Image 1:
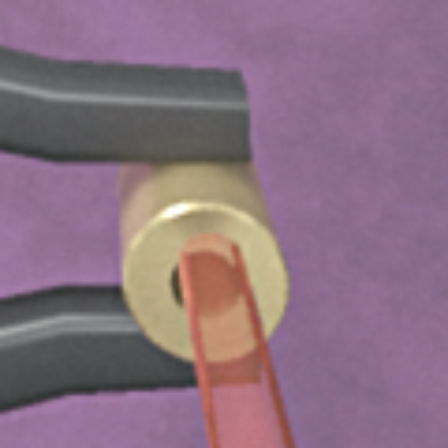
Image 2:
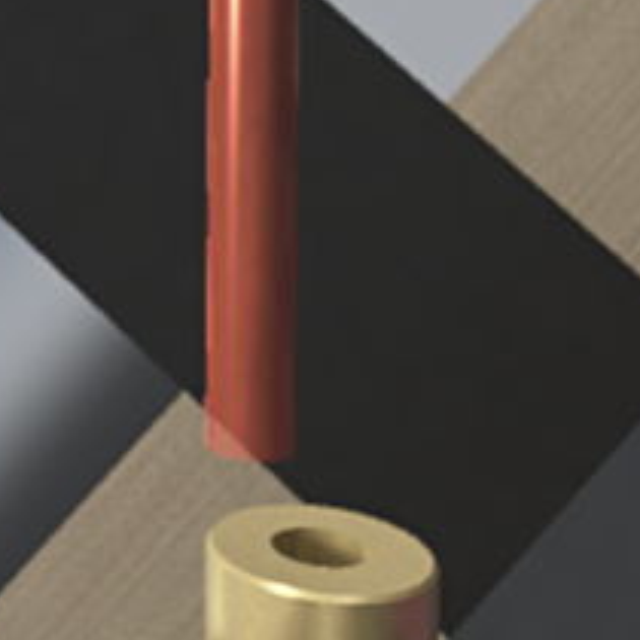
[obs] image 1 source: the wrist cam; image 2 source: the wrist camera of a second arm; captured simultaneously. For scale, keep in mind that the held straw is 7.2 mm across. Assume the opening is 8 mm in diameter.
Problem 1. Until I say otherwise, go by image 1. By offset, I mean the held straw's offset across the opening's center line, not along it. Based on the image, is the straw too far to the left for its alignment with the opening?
No
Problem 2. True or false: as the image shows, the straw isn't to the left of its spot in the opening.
True
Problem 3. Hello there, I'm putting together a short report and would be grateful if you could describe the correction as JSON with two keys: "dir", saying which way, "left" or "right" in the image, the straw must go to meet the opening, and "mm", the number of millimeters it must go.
{"dir": "left", "mm": 1.0}
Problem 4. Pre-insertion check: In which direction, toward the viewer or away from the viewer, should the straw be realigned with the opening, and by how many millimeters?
Away from the viewer, 5.8 mm
